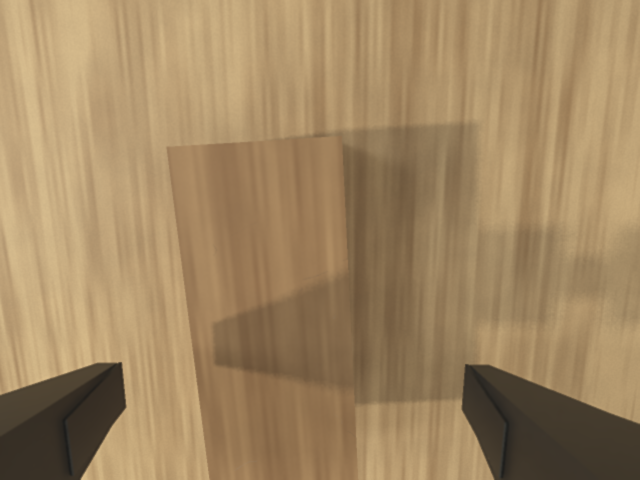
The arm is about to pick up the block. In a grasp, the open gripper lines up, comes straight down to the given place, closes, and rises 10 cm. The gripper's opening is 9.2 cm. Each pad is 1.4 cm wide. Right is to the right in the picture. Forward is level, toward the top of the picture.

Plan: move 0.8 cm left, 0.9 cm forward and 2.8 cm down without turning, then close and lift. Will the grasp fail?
No

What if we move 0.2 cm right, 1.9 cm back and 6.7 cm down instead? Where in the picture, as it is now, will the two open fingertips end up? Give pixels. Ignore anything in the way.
(204, 341) and (415, 342)

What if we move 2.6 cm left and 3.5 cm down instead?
(98, 331) and (358, 332)

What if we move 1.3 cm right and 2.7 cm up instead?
(130, 452) and (568, 455)

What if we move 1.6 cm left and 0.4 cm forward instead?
(63, 370) and (403, 372)

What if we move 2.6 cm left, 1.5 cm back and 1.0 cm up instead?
(8, 460) and (368, 462)

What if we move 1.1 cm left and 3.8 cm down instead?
(140, 328) and (396, 329)
